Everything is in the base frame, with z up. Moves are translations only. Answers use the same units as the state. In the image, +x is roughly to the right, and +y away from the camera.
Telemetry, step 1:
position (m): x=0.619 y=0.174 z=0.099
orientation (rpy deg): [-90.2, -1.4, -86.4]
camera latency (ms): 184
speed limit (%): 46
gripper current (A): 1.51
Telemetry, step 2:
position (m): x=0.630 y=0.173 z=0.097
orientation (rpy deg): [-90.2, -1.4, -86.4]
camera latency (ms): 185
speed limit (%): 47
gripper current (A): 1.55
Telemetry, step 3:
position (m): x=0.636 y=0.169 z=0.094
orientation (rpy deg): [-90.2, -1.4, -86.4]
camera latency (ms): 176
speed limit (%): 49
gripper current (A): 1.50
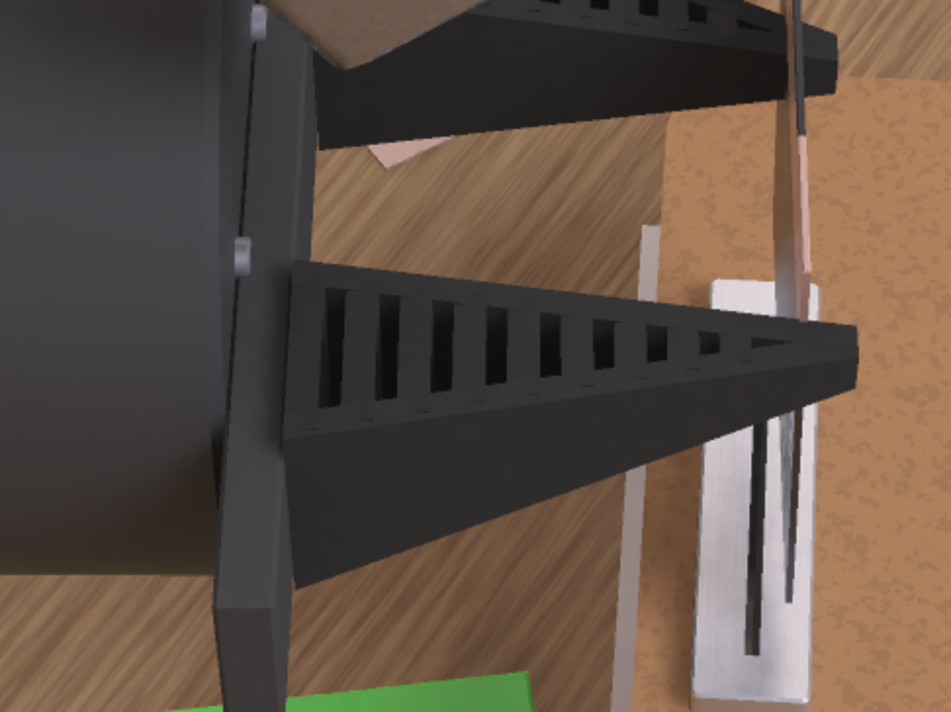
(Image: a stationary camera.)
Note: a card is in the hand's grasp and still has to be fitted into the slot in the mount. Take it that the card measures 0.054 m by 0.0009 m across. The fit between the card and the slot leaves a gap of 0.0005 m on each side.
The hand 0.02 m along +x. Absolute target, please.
x=0.656 y=0.169 z=0.094

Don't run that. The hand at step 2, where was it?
x=0.630 y=0.173 z=0.097

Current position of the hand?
x=0.636 y=0.169 z=0.094

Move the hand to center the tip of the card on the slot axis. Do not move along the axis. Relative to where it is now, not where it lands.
x=-0.002 y=-0.002 z=0.000
